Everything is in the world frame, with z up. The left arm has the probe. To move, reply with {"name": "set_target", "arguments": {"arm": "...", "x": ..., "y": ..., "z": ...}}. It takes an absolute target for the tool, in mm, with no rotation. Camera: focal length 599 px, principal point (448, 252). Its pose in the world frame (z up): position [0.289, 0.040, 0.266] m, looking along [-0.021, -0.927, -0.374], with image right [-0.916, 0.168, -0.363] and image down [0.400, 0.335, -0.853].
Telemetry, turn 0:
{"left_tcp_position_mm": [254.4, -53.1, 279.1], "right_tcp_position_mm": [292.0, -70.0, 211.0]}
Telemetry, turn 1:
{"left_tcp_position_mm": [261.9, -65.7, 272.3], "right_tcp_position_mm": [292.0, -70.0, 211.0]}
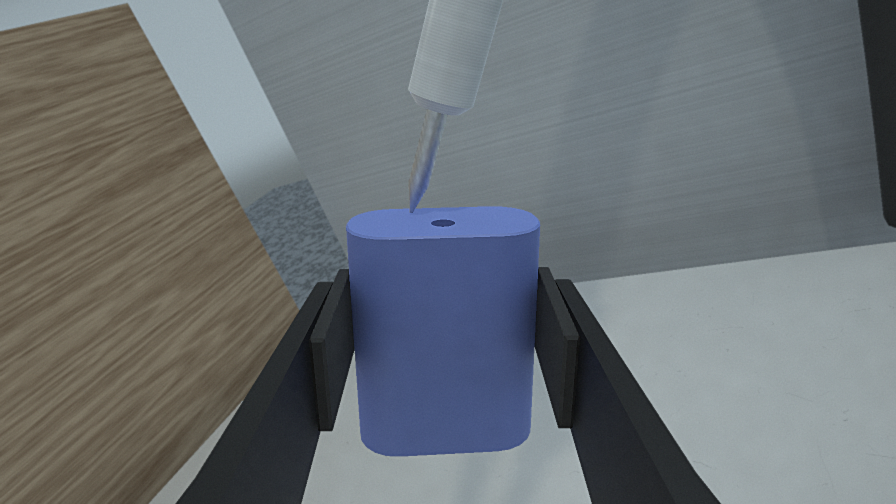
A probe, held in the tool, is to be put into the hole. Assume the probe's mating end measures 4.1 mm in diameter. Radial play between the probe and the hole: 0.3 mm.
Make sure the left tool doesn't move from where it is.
{"name": "set_target", "arguments": {"arm": "left", "x": 261.9, "y": -65.7, "z": 272.3}}

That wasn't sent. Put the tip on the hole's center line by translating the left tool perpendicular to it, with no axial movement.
{"name": "set_target", "arguments": {"arm": "left", "x": 256.9, "y": -59.1, "z": 270.4}}

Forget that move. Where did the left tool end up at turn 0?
[254.4, -53.1, 279.1]

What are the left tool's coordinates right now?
[261.9, -65.7, 272.3]
